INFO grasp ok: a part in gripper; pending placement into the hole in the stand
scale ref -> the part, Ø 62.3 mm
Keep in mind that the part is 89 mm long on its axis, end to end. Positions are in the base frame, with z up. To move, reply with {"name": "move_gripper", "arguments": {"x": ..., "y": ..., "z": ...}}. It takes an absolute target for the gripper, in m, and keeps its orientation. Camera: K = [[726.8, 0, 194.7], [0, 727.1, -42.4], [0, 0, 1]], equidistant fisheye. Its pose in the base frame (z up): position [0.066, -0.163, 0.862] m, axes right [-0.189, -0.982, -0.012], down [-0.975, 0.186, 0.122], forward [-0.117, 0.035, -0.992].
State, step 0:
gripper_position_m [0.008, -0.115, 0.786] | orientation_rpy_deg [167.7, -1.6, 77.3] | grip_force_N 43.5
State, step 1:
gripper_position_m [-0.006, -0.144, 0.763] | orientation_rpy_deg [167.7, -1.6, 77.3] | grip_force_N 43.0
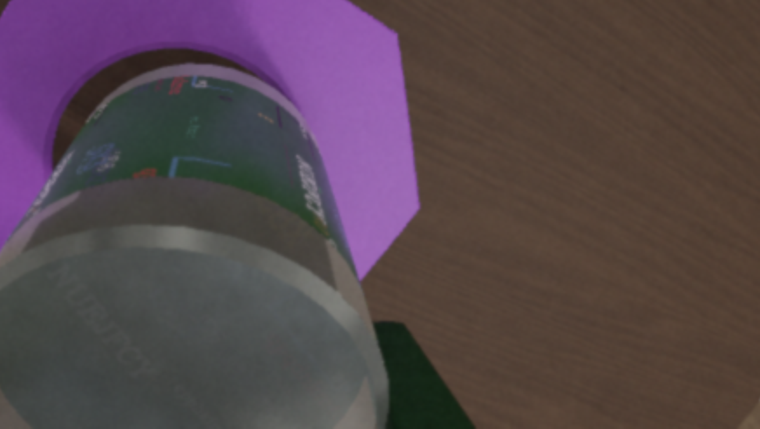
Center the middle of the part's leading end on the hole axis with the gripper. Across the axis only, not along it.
{"name": "move_gripper", "arguments": {"x": -0.005, "y": -0.139, "z": 0.763}}
